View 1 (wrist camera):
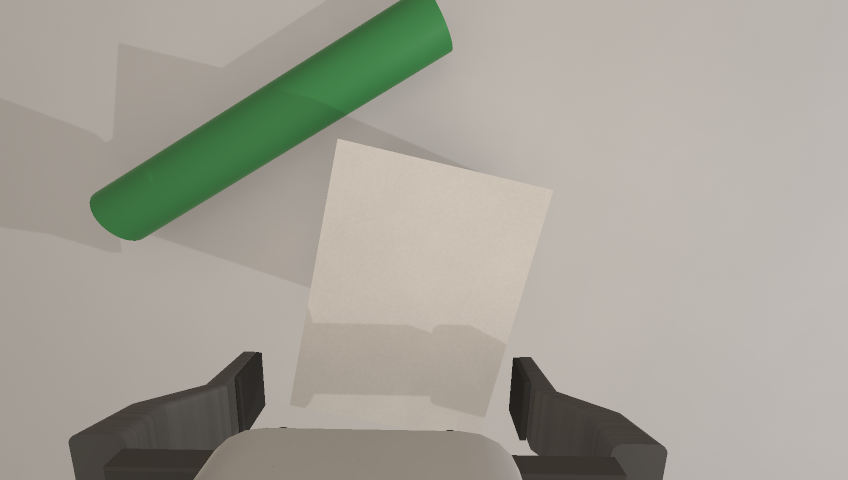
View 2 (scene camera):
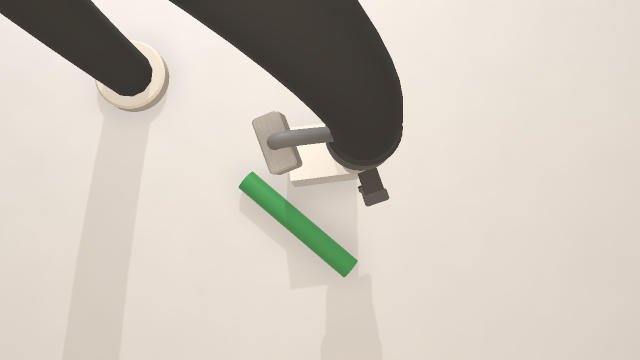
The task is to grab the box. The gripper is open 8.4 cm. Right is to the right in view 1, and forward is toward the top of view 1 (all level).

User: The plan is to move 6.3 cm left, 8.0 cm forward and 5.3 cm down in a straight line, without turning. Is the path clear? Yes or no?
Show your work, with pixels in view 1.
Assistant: Path of the gripper's tip: (387, 381) to (251, 147)
Height above the table: 7.5 cm to 2.2 cm
After 1.2 cm, a finger hits the box at (500, 348).
Answer: No
